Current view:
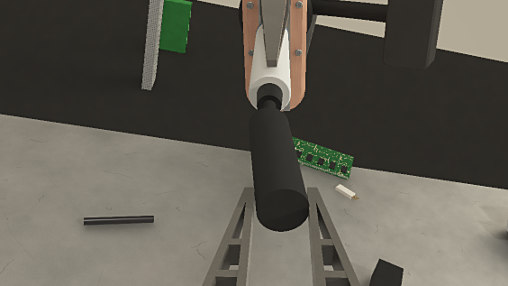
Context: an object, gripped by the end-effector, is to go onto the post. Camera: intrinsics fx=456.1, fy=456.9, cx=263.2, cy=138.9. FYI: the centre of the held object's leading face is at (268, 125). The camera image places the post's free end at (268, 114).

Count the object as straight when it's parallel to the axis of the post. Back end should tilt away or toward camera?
away
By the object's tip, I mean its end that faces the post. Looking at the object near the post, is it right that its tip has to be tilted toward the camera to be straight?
Yes
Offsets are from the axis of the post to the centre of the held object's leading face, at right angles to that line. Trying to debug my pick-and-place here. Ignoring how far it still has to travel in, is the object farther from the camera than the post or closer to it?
Farther
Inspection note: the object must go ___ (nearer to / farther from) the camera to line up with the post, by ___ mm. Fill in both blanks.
Nearer to, 1.4 mm
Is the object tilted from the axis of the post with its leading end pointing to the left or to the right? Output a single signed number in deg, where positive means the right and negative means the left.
-6
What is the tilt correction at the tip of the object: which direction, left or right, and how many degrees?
Right, 6°
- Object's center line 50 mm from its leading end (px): (280, 196)
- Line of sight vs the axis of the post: 29 degrees
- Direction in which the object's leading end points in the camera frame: [-0.07, -0.49, 0.87]
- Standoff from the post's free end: 6.9 mm
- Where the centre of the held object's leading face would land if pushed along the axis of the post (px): (268, 117)
